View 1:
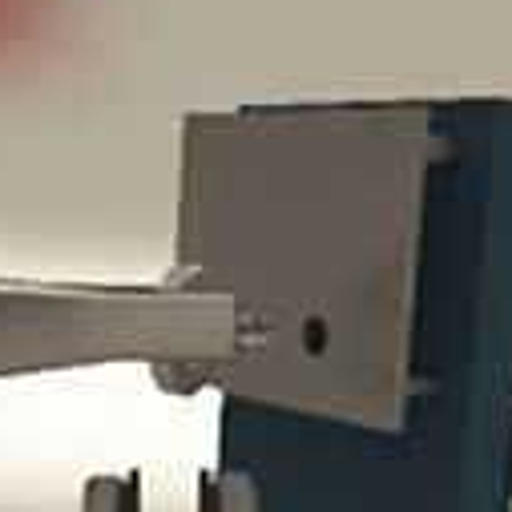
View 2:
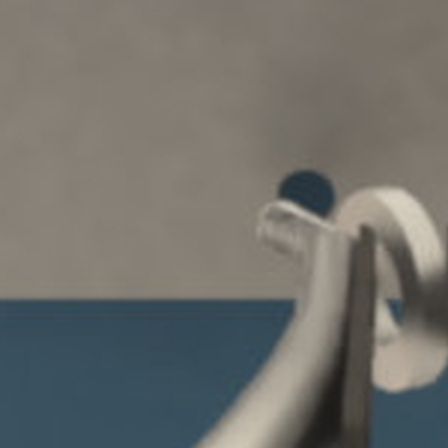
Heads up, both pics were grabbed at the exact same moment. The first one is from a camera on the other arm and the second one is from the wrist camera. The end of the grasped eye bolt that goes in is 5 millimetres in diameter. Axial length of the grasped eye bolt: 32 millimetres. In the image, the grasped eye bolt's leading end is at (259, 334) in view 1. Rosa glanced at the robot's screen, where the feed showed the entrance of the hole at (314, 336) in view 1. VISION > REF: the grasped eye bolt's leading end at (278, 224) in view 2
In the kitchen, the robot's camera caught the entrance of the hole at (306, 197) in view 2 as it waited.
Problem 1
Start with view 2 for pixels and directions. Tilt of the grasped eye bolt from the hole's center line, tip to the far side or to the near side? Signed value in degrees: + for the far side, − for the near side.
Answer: +11
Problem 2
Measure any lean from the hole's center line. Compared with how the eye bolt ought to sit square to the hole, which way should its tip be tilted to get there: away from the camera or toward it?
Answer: Toward it
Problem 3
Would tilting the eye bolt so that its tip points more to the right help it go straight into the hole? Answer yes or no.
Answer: yes
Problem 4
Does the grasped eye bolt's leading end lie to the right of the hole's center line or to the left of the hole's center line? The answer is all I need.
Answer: left
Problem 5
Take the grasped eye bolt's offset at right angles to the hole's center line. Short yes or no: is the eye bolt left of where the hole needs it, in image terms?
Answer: Yes
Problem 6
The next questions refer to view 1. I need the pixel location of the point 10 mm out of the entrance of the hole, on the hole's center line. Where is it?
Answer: (259, 336)
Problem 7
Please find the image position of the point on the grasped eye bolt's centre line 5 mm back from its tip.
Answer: (245, 333)
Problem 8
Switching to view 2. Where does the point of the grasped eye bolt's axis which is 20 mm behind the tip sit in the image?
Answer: (372, 278)
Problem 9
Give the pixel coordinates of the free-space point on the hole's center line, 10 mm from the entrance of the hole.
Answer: (299, 231)
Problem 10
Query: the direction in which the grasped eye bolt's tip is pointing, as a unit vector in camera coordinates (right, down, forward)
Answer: [-0.48, -0.23, 0.85]
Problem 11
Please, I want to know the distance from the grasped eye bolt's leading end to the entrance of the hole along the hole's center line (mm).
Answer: 8.5
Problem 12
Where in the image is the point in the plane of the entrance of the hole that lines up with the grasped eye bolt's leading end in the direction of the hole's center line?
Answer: (285, 196)
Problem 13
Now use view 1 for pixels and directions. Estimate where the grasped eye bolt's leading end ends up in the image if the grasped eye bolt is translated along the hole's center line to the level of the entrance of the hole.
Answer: (305, 333)
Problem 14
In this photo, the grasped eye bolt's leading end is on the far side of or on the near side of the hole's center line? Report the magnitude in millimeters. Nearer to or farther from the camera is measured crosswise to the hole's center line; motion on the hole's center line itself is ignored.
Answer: 2.1 mm to the far side
